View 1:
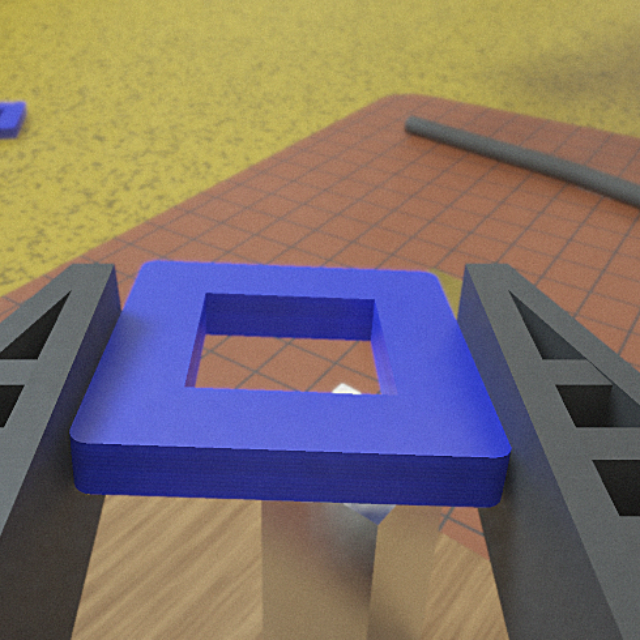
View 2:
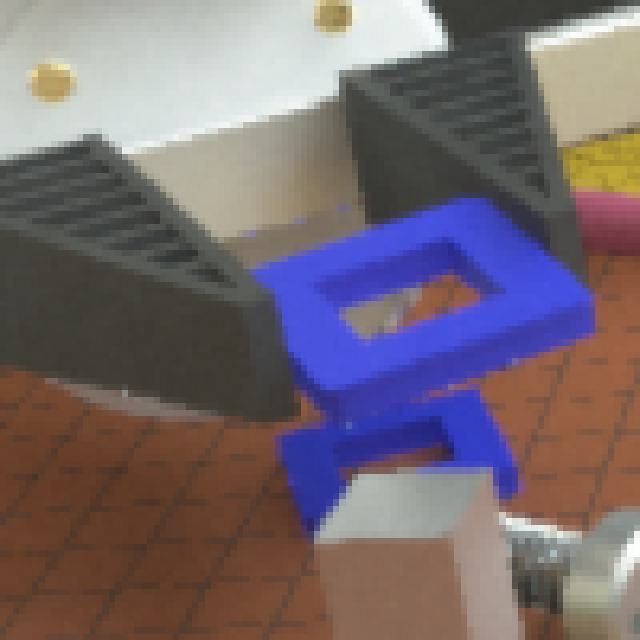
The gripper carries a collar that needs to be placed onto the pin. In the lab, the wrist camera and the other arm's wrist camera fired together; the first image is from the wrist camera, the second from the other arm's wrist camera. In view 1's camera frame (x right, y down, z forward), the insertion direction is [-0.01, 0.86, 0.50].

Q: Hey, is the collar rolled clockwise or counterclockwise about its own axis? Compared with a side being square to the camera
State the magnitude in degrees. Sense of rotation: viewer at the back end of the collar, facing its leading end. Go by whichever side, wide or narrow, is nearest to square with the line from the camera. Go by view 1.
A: counterclockwise, 2°
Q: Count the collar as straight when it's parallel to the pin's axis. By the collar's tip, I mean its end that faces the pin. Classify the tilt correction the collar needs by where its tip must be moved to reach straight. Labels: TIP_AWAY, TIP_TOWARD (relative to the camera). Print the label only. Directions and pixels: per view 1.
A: TIP_AWAY
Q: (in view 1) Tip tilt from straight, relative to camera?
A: 7° toward the camera.
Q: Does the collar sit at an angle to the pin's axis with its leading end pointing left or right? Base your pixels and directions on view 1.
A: left
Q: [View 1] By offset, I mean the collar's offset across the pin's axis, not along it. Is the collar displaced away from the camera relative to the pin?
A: No
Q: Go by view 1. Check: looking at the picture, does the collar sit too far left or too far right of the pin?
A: Too far left
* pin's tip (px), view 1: (358, 446)
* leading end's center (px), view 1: (288, 383)
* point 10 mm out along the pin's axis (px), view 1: (364, 369)
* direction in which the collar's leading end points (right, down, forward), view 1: [-0.05, 0.91, 0.40]
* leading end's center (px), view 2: (414, 324)
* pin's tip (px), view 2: (403, 503)
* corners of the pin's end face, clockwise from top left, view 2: (359, 473), (490, 468), (450, 535), (312, 540)
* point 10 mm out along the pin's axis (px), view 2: (385, 414)
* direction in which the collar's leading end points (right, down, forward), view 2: [0.06, 0.87, 0.49]
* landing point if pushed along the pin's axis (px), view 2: (440, 453)
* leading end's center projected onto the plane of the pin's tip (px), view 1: (286, 509)
